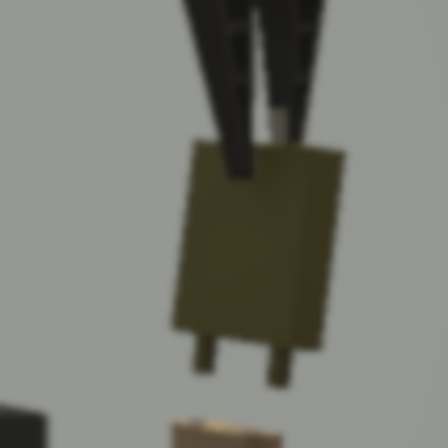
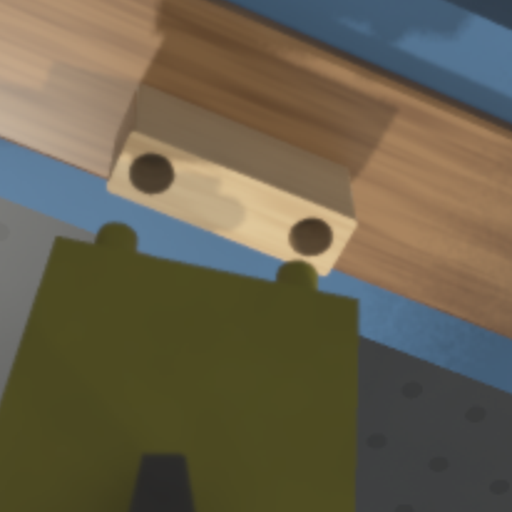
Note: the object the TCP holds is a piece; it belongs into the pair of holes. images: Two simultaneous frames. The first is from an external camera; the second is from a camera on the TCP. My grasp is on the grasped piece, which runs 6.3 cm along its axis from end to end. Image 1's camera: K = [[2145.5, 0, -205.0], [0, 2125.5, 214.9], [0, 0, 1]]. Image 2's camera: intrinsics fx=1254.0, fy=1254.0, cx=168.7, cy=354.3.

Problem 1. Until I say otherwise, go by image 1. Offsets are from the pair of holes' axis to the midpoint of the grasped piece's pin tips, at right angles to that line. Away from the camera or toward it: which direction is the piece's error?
Toward the camera.
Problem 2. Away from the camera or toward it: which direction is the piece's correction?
Away from the camera.
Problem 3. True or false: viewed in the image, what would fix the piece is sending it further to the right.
False
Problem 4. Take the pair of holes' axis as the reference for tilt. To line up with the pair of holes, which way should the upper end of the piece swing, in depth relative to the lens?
Toward the lens
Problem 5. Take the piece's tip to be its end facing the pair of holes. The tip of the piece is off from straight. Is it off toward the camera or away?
toward
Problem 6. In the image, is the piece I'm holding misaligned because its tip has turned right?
No
